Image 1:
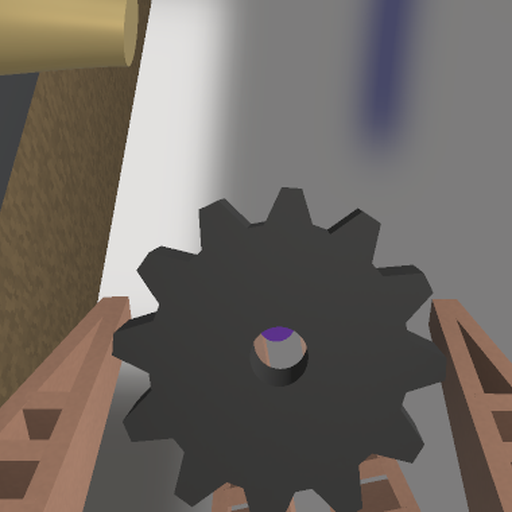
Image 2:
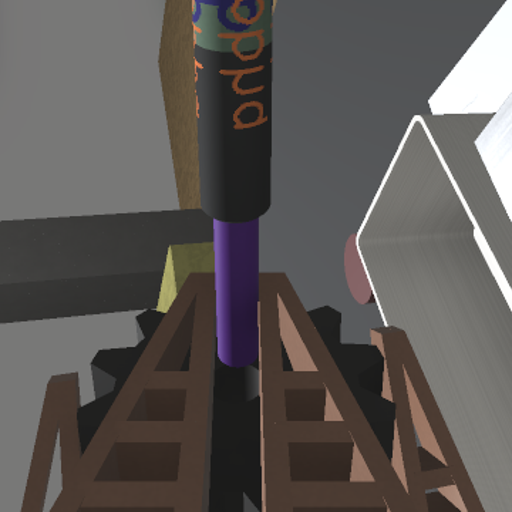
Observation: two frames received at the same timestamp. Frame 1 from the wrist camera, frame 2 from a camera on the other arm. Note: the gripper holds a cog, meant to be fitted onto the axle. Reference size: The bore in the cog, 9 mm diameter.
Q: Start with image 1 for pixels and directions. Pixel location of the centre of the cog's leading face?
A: (280, 341)

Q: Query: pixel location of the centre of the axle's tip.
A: (276, 321)

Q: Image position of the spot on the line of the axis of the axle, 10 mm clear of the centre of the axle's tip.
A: (275, 331)

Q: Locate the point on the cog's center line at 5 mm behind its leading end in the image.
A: (279, 349)

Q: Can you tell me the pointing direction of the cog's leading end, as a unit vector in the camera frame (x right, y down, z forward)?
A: [0.00, 0.08, 1.00]

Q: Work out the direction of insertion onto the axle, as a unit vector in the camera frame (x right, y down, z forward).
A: [-0.01, 0.14, 0.99]

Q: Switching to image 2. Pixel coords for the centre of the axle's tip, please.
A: (238, 351)

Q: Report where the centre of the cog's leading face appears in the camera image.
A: (236, 382)

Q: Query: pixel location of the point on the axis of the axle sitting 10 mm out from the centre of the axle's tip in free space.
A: (238, 395)

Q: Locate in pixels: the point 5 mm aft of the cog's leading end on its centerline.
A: (237, 405)

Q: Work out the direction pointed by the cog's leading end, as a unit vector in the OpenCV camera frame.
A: [-0.03, -0.93, -0.37]

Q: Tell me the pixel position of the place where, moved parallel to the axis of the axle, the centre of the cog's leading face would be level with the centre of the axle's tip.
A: (236, 363)

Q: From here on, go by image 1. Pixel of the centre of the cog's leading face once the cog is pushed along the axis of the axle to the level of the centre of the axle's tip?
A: (281, 336)

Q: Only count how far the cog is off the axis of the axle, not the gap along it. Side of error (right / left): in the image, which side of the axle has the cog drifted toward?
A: Right

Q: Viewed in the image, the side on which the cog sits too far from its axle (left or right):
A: Right

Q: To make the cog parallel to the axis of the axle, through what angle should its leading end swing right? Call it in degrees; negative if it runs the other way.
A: 0

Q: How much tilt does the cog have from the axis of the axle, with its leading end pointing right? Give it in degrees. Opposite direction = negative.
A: 0

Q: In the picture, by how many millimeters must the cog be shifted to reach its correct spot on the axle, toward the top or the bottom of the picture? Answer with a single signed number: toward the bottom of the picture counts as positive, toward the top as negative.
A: -2.6 mm

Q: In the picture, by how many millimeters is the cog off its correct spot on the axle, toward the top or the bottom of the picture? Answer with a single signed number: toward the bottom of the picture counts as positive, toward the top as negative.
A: +2.6 mm

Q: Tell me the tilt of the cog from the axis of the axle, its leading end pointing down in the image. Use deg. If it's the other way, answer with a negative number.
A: -4

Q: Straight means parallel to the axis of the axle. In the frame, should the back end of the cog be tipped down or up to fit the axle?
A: up

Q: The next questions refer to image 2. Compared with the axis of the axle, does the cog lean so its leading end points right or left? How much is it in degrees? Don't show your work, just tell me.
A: Left, 1°
